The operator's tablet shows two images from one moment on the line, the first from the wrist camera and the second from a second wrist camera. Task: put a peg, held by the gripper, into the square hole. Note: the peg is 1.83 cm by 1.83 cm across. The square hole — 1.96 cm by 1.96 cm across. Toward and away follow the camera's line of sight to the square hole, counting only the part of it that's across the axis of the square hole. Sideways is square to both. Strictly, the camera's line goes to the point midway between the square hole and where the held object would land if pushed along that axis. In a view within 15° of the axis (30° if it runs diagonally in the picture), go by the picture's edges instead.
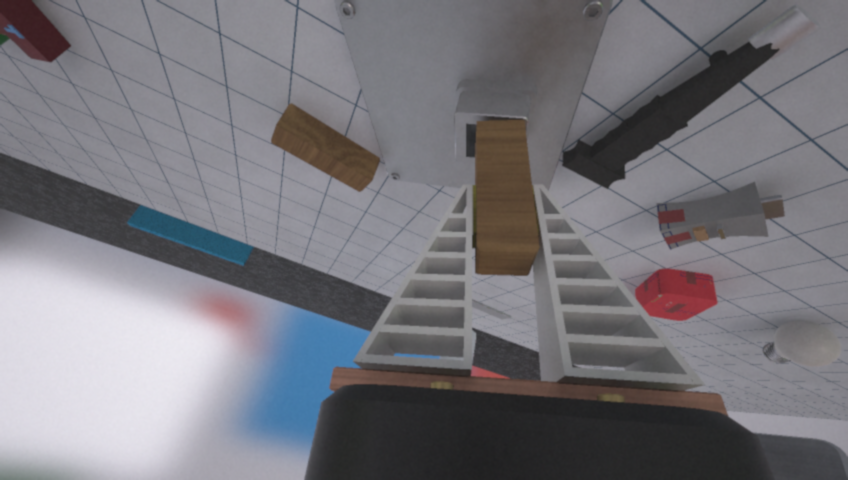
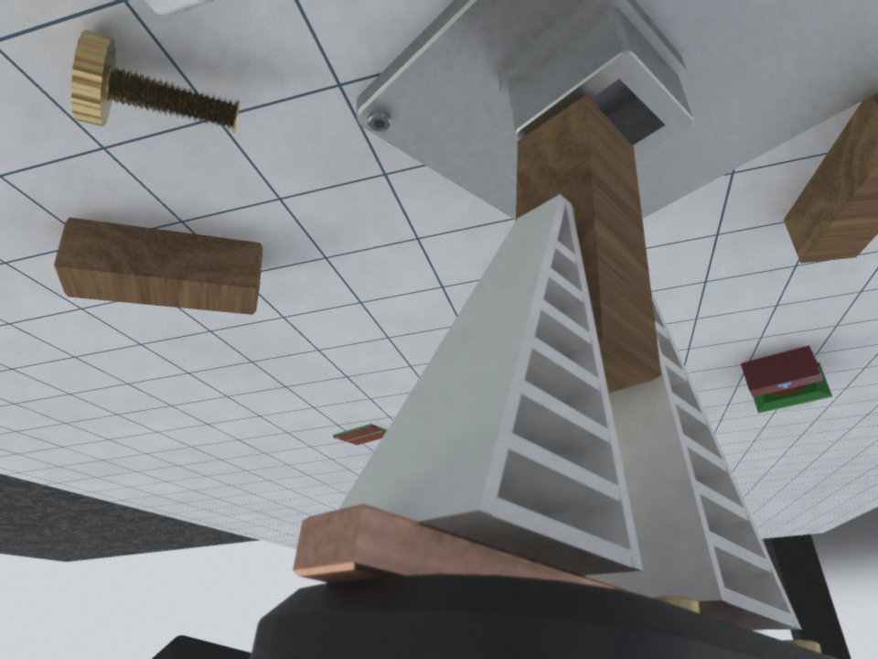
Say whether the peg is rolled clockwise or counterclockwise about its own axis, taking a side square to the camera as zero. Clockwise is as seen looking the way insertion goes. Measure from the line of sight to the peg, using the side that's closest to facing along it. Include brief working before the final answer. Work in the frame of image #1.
Across its tip, its midline runs from (478, 137) to (518, 136)
Square to the camera, that would run from (478, 139) to (518, 134)
So it's rolled about 7° clockwise
So: Clockwise

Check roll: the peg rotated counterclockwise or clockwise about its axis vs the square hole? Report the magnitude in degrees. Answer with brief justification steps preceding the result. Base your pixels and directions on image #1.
Across its tip, its midline runs from (478, 137) to (518, 136)
Matched to the square hole, that would run from (478, 137) to (518, 136)
So it's rolled about 0°
So: 0°

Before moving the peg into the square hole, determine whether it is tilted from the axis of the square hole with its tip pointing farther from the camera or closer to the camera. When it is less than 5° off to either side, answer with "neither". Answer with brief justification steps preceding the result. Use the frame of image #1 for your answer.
Tip at (498, 137)
50 mm back along its center line: (503, 238)
If it were straight, that would be at (479, 240)
The difference has a component of 4.0 px closer to the camera
At about 1.46 px/mm, that's 4.0 / 1.46 = 2.7 mm
Its tail end leans asin(2.7 / 50) = 3° that way, so its tip points farther from the camera
So: neither

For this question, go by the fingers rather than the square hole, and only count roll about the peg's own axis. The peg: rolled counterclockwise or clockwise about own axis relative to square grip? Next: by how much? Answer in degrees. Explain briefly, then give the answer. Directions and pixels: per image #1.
Across its tip, its midline runs from (478, 137) to (518, 136)
Square in the fingers, that would run from (478, 137) to (518, 136)
So it's rolled about 0°
So: 0°

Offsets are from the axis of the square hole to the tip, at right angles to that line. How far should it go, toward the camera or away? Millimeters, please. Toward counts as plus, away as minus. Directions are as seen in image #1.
-5.9 mm

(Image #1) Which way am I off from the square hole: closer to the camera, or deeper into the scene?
Closer to the camera.

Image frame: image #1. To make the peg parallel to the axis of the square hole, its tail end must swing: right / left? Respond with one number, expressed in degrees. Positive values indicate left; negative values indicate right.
9

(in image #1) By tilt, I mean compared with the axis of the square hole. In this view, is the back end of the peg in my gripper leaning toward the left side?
No

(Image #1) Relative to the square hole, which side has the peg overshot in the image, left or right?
Right

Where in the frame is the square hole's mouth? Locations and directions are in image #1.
(488, 143)

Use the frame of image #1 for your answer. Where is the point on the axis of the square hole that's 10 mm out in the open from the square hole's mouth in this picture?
(485, 160)

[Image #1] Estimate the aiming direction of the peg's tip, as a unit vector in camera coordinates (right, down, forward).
[0.08, -0.85, 0.52]

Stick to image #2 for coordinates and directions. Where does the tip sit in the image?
(575, 140)

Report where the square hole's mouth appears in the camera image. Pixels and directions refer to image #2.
(604, 128)

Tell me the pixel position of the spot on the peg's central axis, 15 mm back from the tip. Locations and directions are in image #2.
(577, 189)

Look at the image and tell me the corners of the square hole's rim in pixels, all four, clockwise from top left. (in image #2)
(543, 132), (619, 78), (665, 125), (592, 171)

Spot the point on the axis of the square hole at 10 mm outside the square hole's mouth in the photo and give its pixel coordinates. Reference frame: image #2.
(613, 162)

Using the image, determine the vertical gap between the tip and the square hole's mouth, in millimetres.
1.8

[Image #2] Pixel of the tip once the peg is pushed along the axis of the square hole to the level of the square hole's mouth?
(573, 134)

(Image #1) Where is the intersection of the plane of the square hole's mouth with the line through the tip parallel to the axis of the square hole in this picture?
(498, 133)
